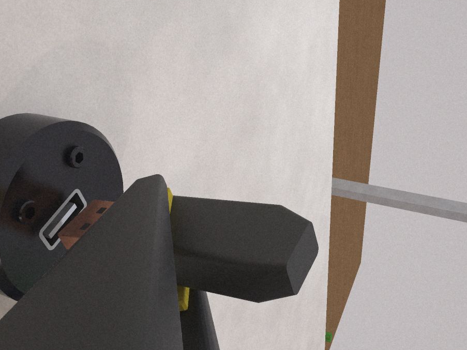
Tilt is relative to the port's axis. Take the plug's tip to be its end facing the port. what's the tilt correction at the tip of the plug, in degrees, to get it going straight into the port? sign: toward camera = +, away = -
+11°
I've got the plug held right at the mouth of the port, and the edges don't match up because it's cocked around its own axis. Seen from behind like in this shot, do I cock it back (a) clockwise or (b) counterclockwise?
b
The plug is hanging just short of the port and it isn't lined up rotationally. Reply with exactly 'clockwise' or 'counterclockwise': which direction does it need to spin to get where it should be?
counterclockwise
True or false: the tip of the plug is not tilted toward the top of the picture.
True
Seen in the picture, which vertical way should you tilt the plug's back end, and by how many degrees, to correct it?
Down, 5°
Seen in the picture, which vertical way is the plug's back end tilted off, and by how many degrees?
Up, 5°
